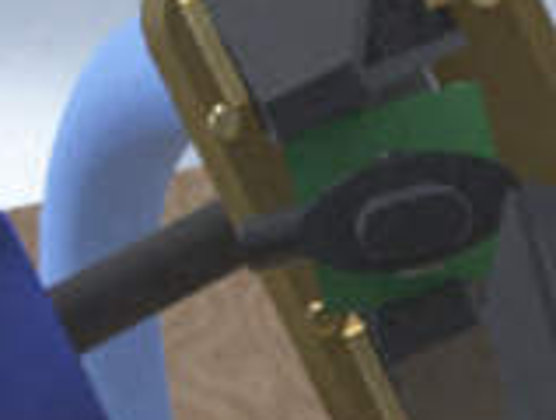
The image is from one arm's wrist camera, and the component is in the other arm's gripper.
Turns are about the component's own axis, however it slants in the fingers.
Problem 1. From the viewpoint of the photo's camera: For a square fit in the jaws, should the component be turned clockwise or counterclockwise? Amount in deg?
12° counterclockwise
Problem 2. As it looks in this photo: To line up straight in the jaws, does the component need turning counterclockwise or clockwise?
Counterclockwise
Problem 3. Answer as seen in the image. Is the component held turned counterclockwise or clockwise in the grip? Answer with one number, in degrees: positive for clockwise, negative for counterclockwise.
12
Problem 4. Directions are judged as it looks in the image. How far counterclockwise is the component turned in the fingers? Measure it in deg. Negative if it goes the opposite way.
-12
